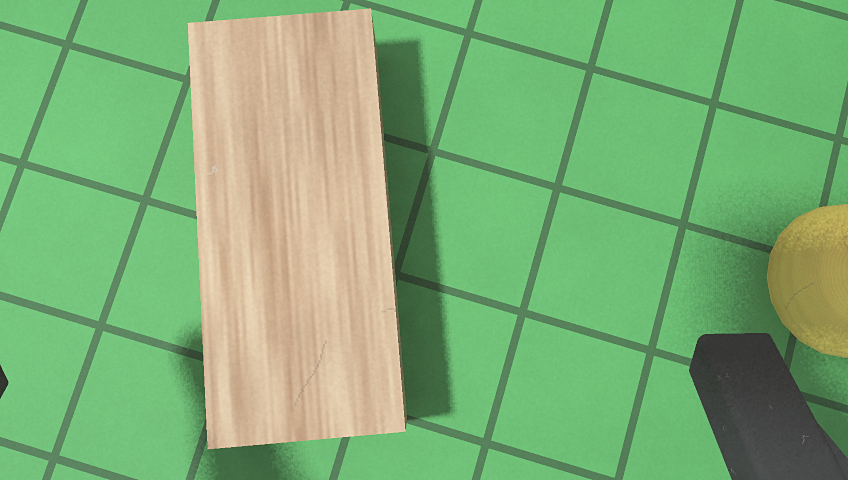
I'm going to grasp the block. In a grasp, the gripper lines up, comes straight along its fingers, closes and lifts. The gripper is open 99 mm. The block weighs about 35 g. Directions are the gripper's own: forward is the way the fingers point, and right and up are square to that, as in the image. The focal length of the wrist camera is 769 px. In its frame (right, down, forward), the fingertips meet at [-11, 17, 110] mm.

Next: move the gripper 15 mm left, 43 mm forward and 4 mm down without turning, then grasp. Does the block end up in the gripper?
Yes.

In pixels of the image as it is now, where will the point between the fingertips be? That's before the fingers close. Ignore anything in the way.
[287, 212]

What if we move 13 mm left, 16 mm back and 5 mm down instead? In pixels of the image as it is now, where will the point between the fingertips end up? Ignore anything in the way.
[241, 474]

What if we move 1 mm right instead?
[356, 358]

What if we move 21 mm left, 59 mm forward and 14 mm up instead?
[253, 86]

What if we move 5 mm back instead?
[346, 383]
